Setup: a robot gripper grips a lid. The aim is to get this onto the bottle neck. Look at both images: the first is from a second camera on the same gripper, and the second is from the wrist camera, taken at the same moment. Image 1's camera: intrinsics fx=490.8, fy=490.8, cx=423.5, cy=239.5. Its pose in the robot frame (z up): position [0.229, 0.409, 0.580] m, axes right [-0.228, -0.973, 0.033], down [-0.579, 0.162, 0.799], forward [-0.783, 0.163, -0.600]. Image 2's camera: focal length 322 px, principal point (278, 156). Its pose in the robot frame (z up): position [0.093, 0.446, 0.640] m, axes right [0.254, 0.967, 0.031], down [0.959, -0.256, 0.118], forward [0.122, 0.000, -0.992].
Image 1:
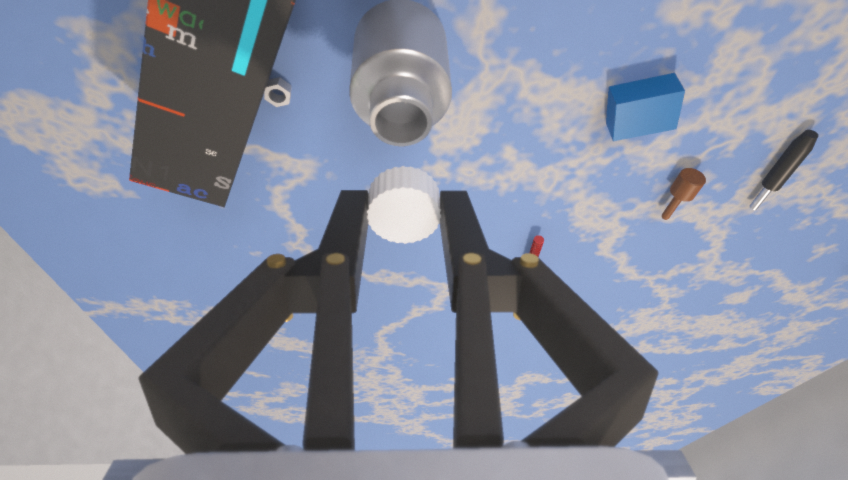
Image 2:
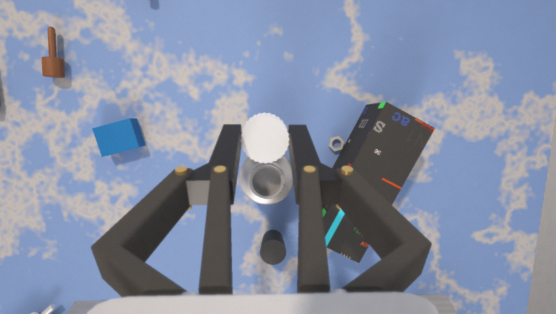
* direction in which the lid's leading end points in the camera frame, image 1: [-0.03, -0.70, 0.71]
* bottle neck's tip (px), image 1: (401, 123)
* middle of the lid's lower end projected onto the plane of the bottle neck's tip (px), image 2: (265, 134)
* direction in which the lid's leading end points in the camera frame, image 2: [-0.04, -0.27, 0.96]
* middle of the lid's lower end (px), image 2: (265, 135)
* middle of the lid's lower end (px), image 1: (404, 195)
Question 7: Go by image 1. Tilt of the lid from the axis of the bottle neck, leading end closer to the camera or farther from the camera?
farther
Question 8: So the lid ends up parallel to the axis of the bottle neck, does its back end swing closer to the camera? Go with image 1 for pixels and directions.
no
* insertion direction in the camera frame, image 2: [-0.03, -0.12, 0.99]
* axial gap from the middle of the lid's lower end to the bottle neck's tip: 6.0 mm
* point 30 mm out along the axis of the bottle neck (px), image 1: (401, 192)
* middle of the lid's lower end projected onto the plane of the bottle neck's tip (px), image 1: (404, 183)
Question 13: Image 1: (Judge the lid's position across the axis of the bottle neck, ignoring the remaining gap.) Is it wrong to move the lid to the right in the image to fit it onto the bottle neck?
Yes
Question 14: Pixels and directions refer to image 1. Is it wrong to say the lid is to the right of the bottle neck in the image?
No
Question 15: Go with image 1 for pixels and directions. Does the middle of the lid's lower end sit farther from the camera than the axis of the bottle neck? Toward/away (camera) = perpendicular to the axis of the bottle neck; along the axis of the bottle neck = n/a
yes
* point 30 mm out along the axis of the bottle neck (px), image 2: (266, 194)
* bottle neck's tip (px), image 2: (266, 182)
